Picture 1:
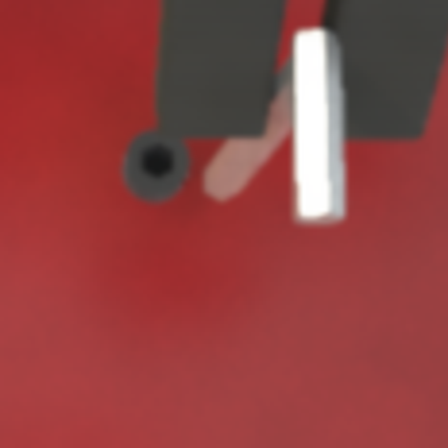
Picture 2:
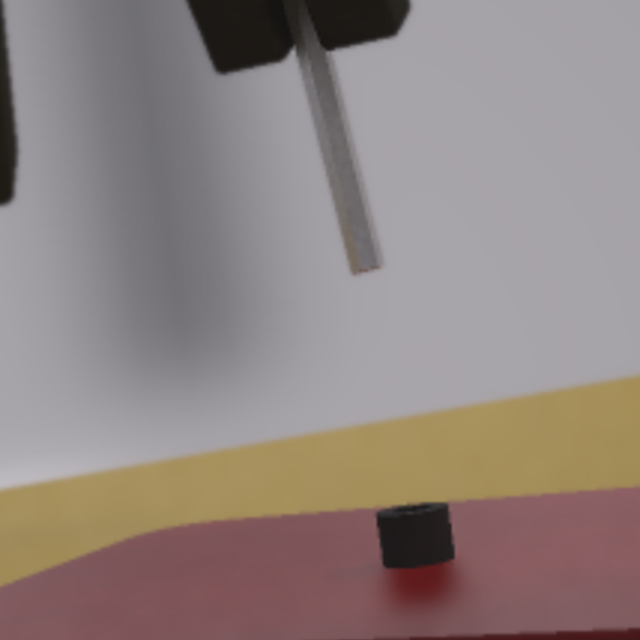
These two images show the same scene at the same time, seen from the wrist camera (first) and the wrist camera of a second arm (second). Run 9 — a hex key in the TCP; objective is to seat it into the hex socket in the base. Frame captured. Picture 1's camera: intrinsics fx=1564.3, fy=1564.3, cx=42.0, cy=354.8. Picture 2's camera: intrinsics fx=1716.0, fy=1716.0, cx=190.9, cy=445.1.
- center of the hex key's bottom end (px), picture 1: [220, 182]
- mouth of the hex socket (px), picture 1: [157, 160]
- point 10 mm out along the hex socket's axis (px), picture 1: [164, 139]
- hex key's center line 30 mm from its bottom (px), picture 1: [296, 87]
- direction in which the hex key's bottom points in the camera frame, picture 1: [-0.09, 0.15, 0.98]
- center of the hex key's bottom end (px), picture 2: [368, 271]
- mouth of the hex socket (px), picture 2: [411, 508]
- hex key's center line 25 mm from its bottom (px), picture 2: [313, 50]
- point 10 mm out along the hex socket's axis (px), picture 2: [399, 416]
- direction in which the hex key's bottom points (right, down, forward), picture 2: [0.25, 0.97, 0.07]
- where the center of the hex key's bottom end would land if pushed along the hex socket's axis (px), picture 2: [400, 499]
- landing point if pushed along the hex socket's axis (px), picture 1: [196, 230]
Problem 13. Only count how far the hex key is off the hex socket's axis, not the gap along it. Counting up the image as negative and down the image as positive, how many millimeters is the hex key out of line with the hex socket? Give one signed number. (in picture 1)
+8.4 mm
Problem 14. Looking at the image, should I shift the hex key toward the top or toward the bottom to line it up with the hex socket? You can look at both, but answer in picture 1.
Shift it toward the top of the image.
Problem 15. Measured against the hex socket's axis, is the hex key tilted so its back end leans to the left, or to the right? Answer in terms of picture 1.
right
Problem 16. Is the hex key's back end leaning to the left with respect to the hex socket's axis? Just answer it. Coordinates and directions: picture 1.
no
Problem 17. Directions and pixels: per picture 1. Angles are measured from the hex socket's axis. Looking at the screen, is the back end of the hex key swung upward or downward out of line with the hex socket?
upward
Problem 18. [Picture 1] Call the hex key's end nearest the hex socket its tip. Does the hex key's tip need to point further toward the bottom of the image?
No
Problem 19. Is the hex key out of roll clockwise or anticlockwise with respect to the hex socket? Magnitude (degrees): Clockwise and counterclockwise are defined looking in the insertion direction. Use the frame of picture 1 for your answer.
Unclear from this view: probably between 18 degrees clockwise and 10 degrees anticlockwise. I'd look again from closer, or from another side.
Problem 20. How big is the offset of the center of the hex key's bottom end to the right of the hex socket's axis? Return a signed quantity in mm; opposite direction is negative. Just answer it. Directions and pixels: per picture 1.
4.5
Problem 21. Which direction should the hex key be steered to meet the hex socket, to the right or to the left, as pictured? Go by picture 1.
It should be steered to the left.
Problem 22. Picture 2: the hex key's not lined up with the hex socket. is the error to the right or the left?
to the left
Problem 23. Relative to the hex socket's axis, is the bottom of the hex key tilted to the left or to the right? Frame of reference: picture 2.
right
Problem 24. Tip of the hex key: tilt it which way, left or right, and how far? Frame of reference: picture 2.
6° to the left
